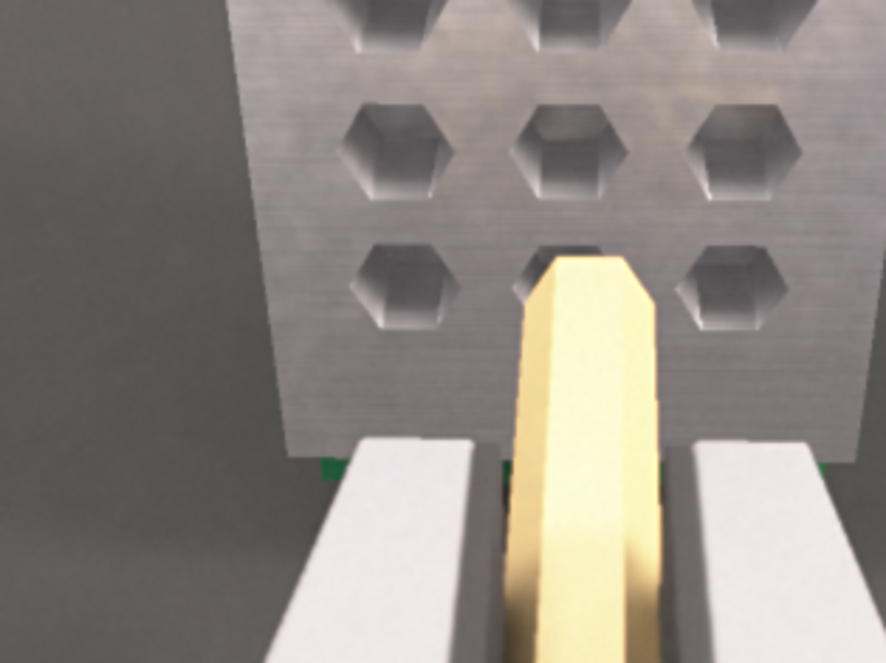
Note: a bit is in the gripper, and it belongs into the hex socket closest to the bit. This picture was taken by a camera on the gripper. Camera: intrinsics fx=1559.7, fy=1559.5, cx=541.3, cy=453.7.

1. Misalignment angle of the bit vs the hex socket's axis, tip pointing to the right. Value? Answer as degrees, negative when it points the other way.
+1
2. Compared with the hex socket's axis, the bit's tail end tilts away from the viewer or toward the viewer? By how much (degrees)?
away, 5 degrees
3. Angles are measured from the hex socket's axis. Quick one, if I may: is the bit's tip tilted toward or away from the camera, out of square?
Toward
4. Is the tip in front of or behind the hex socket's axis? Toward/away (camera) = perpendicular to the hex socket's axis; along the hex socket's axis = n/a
behind
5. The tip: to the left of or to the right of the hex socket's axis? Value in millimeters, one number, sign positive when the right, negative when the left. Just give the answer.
+1.4
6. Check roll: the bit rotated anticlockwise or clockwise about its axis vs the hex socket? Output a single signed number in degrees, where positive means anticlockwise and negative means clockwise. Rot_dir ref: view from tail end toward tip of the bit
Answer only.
0
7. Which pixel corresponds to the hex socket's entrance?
(568, 152)
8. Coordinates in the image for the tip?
(589, 298)
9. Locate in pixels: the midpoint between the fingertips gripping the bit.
(581, 625)
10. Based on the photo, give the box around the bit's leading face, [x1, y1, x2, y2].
[537, 259, 640, 336]
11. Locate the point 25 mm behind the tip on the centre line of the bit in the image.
(581, 625)
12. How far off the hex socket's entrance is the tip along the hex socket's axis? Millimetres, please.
13.8 mm
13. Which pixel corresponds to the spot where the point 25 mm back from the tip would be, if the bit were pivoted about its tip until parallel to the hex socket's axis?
(587, 589)
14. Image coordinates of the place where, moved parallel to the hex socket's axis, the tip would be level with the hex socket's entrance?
(589, 187)
